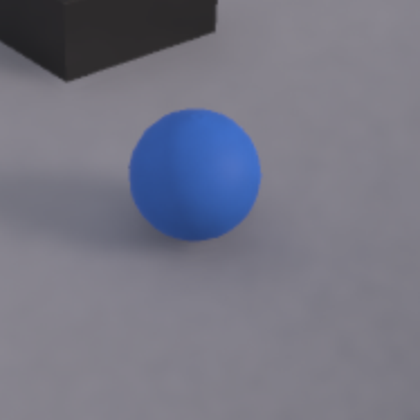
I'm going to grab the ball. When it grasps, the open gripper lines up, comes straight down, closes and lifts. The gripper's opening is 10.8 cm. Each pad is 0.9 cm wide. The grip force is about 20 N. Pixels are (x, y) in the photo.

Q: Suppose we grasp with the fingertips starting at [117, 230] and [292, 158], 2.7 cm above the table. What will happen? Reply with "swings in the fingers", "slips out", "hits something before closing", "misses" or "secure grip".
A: secure grip
